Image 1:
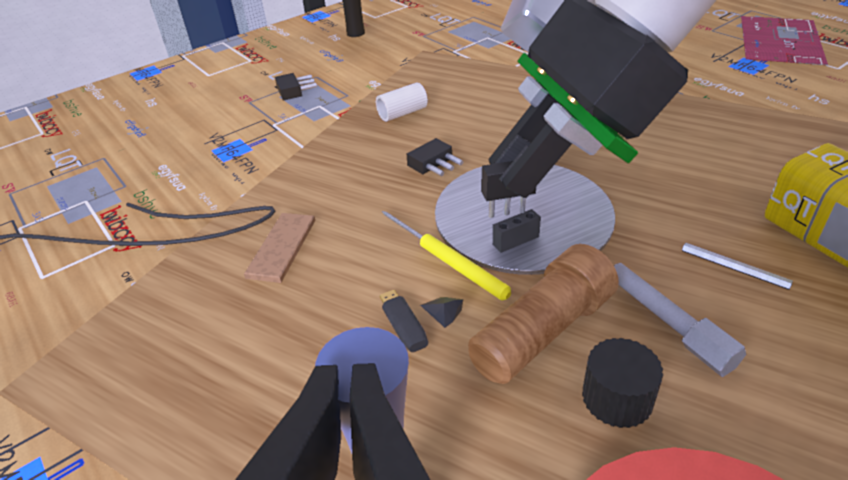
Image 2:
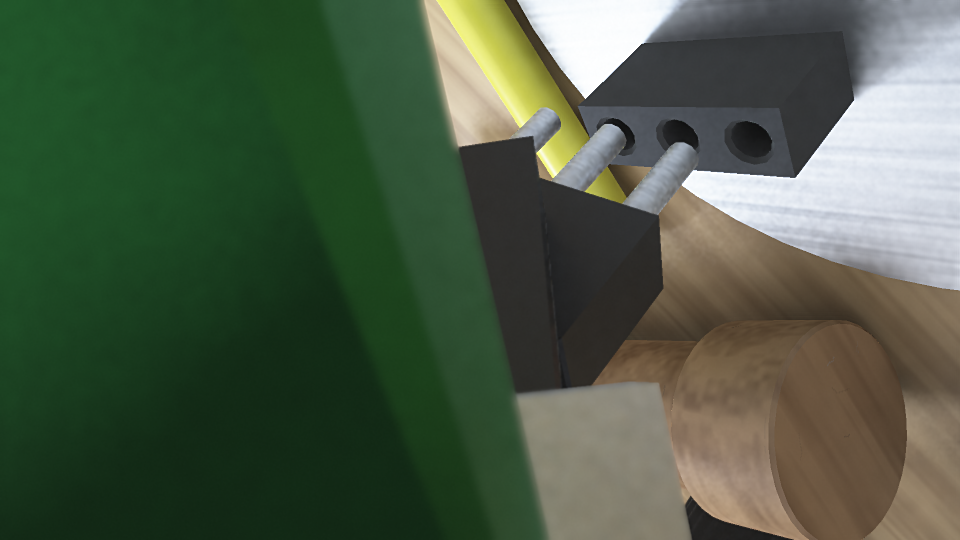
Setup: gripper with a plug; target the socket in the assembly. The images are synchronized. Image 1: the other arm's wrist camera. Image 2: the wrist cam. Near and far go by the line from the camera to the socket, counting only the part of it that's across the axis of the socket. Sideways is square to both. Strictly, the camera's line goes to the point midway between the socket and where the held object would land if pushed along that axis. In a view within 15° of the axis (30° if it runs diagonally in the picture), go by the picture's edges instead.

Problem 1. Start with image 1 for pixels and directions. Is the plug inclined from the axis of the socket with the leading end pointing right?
no

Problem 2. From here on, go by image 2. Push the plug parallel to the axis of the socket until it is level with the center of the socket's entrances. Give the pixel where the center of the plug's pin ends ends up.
(635, 113)

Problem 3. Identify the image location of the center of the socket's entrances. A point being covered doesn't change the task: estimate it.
(677, 139)

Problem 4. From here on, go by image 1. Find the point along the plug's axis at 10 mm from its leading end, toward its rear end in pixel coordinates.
(507, 197)

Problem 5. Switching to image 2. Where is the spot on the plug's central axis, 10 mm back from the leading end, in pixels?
(559, 195)

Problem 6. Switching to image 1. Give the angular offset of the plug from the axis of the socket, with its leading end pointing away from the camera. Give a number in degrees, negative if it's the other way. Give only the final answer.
-1.4

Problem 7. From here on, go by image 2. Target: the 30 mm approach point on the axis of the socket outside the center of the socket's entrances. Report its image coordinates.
(500, 337)

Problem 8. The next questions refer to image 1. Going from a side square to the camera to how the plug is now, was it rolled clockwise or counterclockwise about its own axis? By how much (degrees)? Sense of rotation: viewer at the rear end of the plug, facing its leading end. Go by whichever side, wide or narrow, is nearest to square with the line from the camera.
21.4° counterclockwise

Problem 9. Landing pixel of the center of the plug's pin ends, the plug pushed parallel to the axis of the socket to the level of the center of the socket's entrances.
(506, 220)

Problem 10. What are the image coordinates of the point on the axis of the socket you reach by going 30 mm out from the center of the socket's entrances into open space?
(519, 170)

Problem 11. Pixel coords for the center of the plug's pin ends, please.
(506, 213)

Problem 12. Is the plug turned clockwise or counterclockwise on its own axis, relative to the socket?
clockwise

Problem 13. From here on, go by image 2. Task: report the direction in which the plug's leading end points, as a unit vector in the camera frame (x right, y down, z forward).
[0.60, -0.65, 0.47]

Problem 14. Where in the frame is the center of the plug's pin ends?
(612, 136)

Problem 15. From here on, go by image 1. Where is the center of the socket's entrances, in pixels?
(516, 220)
